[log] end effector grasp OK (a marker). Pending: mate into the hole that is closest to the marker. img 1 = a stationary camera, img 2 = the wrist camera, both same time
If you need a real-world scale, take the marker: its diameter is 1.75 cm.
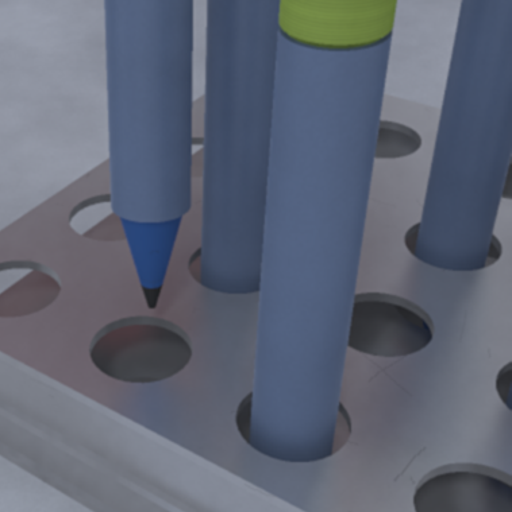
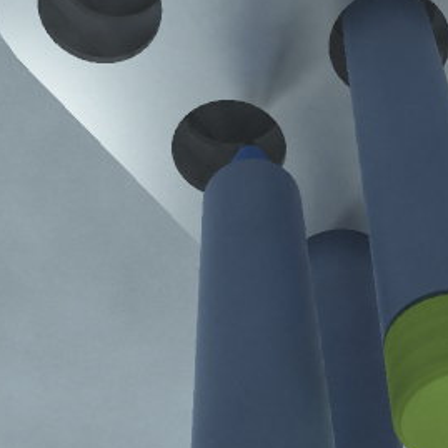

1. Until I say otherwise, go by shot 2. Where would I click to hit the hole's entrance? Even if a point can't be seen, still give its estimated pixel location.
(228, 150)
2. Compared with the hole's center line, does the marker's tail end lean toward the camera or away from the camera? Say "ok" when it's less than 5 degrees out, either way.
Toward
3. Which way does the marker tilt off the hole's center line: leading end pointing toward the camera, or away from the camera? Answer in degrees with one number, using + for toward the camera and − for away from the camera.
-7.3
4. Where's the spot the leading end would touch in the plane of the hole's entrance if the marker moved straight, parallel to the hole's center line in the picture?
(250, 126)
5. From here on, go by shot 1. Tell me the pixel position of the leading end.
(152, 306)
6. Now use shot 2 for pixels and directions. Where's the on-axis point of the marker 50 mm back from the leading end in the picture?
(255, 273)
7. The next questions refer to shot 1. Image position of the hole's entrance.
(140, 348)
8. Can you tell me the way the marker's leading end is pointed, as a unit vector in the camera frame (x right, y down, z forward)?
[0.05, 0.86, 0.51]
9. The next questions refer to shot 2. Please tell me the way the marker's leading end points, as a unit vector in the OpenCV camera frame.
[-0.04, -0.42, 0.91]
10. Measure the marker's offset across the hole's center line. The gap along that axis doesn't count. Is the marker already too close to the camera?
Yes
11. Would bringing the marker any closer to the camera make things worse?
Yes
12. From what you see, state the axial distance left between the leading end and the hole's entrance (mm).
6.9 mm
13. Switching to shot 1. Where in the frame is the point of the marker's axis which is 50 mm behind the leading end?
(149, 98)
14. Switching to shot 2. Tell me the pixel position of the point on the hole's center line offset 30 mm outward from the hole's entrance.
(223, 235)
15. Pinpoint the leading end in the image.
(249, 144)
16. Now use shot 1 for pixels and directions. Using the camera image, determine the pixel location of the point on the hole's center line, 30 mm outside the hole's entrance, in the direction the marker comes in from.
(138, 241)
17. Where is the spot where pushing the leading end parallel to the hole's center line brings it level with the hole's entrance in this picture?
(152, 329)
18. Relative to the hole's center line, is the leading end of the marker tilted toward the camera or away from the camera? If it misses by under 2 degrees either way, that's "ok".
Toward
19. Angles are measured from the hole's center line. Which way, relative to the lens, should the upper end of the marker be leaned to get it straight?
Toward the lens
